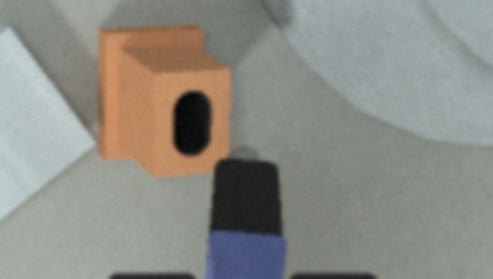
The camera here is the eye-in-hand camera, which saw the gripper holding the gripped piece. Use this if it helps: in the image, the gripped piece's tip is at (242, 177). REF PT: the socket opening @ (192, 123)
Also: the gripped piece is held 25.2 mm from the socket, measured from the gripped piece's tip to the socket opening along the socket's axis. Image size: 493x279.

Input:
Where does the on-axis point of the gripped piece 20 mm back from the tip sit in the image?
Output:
(242, 226)
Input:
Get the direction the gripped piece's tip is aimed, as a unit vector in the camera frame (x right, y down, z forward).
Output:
[0.01, -0.36, 0.93]
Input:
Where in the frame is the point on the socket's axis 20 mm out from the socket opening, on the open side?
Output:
(245, 163)
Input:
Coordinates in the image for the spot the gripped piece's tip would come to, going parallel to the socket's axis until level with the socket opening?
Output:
(175, 125)
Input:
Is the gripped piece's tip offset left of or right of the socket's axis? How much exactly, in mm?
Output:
2 mm left
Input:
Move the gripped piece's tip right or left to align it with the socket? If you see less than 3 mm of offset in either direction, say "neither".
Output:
neither
